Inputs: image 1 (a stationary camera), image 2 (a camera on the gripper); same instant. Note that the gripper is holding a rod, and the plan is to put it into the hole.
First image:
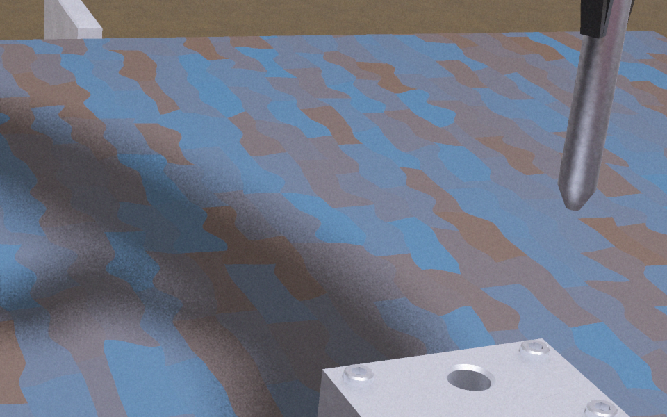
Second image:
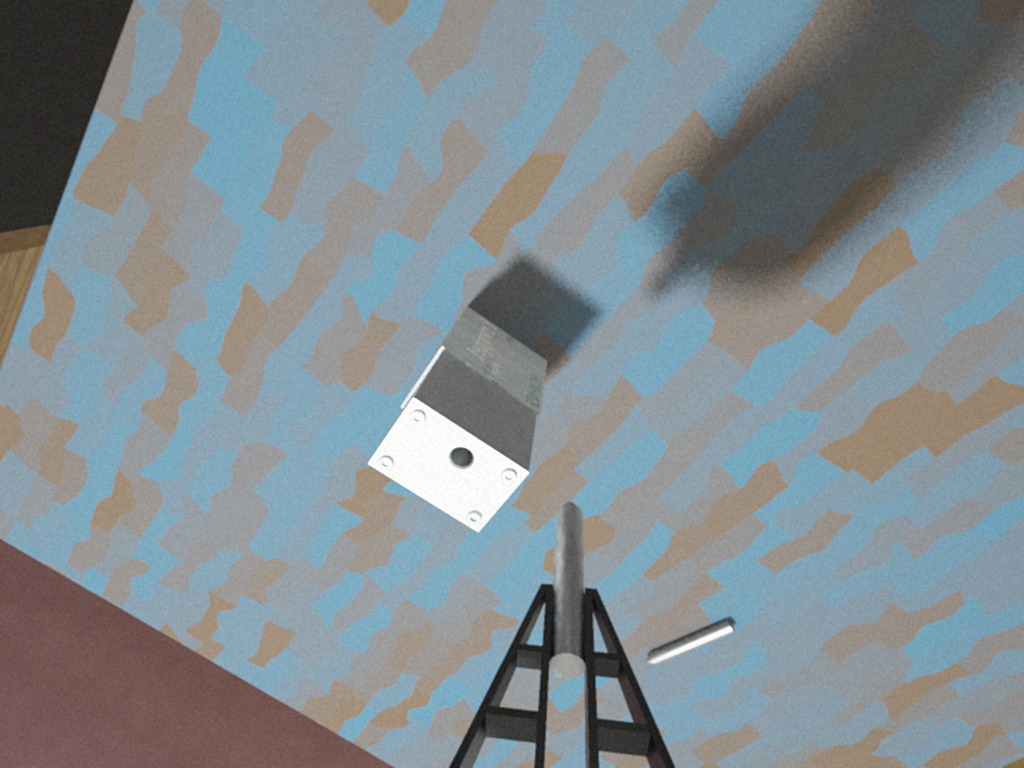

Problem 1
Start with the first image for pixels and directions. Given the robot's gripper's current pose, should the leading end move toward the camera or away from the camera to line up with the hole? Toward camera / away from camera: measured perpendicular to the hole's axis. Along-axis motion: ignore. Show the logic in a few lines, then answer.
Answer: The first image: leading end at (572, 207), hole at (469, 377)
The second image: leading end at (570, 505), hole at (461, 458)
Let g be the gap along the axis, d the offset away from the first image's camera, and s the offset to the right in the first image
s ≈ 15.6 mm
In the first image it looks 40.9 mm out along the axis: 0.87 g + 0.49 d - 0.02 s = 40.9
In the second image it looks 3.2 mm out along the axis: 0.54 g - 0.53 d + 0.66 s = 3.2
Solving: g = 25.3 mm, d = 39.2 mm
Final answer: Toward
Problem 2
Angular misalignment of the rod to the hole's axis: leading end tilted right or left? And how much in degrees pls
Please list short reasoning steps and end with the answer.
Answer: Leading end at (572, 207)
30 mm back along its center line: (596, 79)
If it were straight, that would be at (596, 79)
The difference has a component of 0.0 px left
At about 4.73 px/mm, that's 0.0 / 4.73 = 0.0 mm
Its rear end leans asin(0.0 / 30) = 0° that way
Final answer: 0°
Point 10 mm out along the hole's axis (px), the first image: (476, 334)
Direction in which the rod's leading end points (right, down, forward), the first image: [-0.10, 0.91, 0.40]
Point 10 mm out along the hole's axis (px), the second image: (456, 471)
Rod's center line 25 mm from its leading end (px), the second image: (569, 554)
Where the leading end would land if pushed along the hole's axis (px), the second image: (570, 466)
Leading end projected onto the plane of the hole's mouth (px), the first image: (554, 307)
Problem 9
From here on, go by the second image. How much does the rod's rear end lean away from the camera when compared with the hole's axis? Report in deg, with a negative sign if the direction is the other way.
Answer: 0
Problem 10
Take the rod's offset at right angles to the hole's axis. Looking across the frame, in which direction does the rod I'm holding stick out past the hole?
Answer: To the right.
